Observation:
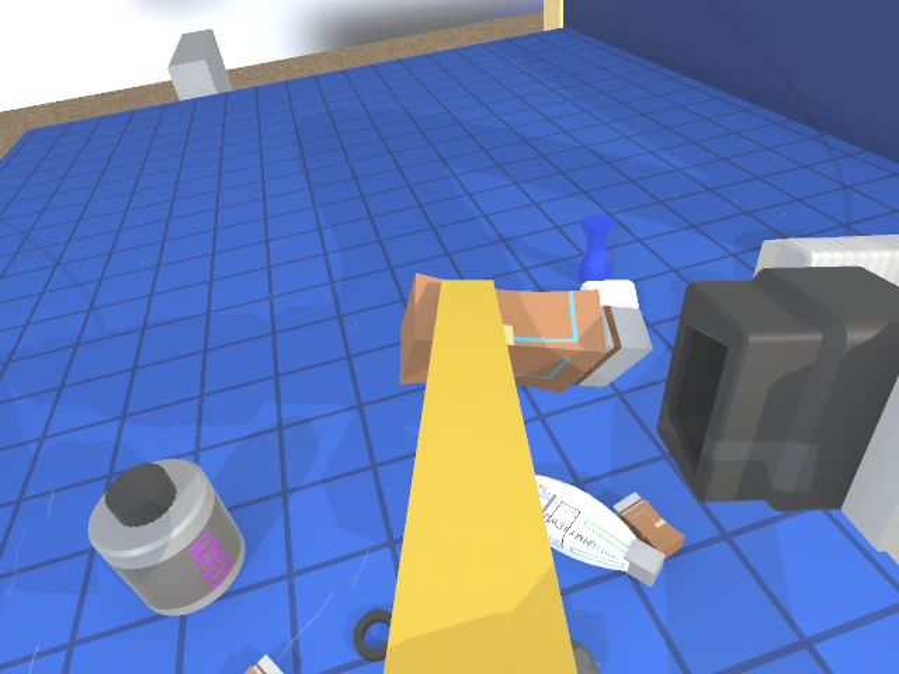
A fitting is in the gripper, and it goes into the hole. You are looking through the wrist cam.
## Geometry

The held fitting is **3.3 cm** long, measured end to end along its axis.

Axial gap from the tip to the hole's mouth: 4 mm
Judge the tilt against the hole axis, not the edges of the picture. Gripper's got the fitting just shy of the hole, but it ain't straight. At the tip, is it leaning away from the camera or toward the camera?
Away
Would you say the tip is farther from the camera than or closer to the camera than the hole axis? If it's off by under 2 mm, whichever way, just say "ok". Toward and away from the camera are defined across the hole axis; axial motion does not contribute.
Farther
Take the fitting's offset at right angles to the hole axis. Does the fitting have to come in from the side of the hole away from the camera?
Yes
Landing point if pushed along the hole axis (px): (650, 347)
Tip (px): (625, 347)
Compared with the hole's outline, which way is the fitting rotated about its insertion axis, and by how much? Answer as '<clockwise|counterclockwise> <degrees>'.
clockwise 38
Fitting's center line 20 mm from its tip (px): (496, 338)
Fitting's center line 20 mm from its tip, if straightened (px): (492, 351)
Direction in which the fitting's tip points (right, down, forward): [0.98, 0.07, 0.17]
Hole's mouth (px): (693, 391)
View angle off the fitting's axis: 63°
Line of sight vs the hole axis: 65°
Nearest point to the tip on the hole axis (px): (663, 392)
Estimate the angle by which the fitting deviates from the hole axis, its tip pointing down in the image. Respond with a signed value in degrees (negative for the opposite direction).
5
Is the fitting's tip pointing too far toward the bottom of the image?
Yes
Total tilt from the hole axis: 9°
